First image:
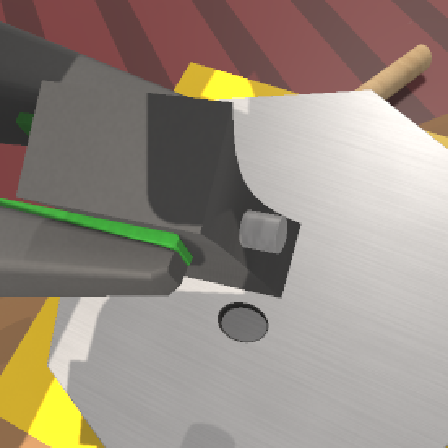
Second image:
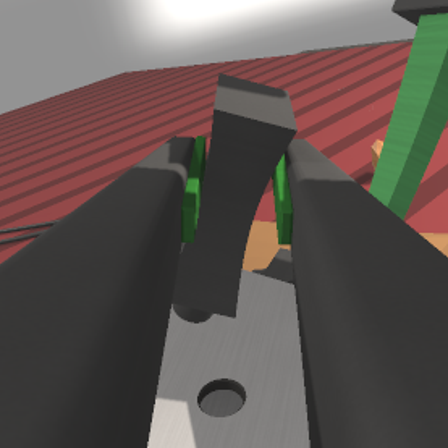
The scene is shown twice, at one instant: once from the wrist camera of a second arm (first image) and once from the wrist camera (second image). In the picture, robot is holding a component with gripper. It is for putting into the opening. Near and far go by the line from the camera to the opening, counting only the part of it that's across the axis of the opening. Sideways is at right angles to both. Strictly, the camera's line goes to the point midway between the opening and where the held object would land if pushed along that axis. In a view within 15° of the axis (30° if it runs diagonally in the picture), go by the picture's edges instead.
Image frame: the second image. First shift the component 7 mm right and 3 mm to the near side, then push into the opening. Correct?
Not yet. Tilt the component's back end 14° left and 3° to the far side, pivoting on its tip. Twist it 9° clockwise, as seen from its back end. Then make that move, and guide it straight in.
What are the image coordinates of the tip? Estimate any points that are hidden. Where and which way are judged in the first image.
(242, 259)
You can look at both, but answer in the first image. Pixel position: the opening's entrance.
(242, 322)
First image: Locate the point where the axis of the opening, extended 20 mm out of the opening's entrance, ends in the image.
(226, 293)
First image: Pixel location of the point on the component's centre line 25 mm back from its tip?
(200, 224)
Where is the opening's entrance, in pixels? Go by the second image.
(221, 397)
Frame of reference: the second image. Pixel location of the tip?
(192, 305)
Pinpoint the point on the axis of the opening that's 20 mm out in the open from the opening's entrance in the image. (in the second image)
(224, 332)
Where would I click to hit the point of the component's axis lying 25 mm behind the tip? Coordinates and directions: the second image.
(220, 215)
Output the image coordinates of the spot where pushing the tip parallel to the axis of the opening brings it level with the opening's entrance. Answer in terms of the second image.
(192, 388)
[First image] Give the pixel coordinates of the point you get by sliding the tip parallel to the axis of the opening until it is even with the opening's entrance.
(260, 301)
